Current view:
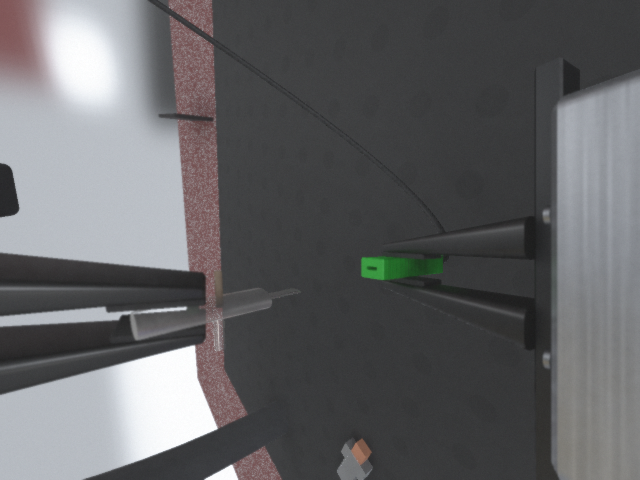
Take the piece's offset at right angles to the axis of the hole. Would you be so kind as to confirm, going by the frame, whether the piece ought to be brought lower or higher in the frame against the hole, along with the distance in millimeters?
Higher, 5 mm

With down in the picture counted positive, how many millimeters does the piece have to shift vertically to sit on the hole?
-5 mm

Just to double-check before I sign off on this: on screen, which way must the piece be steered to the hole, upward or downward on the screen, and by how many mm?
Upward, 5 mm

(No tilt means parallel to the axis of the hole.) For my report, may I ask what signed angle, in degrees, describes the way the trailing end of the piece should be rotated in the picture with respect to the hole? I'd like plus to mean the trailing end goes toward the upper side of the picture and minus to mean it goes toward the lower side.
+4°

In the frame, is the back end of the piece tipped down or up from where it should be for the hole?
down

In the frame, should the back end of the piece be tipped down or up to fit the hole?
up

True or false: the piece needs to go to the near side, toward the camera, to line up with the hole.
True

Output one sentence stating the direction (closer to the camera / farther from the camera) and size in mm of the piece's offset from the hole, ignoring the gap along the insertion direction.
The piece is 10 mm farther from the camera.

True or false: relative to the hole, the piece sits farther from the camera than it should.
True

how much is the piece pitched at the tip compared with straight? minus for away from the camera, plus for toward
-3°

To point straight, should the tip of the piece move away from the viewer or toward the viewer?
toward

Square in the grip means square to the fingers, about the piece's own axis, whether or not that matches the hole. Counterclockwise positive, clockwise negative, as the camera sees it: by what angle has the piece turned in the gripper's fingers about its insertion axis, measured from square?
15°

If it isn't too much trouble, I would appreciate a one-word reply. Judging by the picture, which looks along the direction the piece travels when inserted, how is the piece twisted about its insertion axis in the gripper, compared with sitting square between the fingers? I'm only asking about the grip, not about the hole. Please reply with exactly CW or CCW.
CCW
